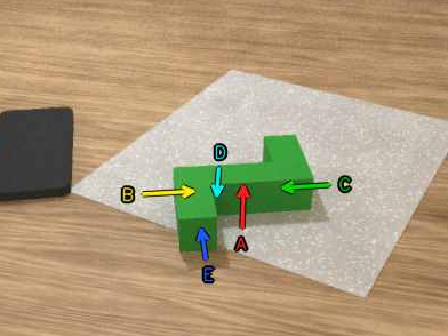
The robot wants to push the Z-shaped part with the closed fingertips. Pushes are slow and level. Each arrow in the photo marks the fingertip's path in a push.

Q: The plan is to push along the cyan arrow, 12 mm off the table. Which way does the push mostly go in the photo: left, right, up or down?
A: down

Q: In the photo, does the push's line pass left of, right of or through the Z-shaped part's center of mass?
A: Left of it

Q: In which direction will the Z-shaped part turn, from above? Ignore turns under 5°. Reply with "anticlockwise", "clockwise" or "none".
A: anticlockwise
